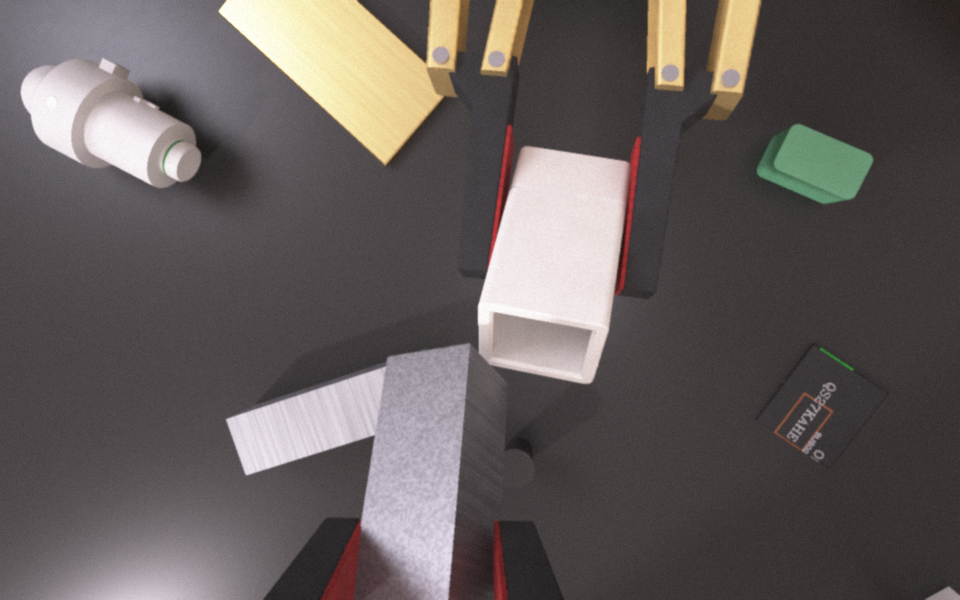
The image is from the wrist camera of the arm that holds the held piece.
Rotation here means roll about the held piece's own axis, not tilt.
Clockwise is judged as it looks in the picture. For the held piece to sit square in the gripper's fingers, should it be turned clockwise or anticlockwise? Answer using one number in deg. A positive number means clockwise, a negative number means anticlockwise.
26
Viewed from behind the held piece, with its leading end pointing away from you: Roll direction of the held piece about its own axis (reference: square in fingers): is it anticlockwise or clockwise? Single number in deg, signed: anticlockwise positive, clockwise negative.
26
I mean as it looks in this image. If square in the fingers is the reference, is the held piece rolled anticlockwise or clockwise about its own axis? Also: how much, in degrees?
26 degrees anticlockwise
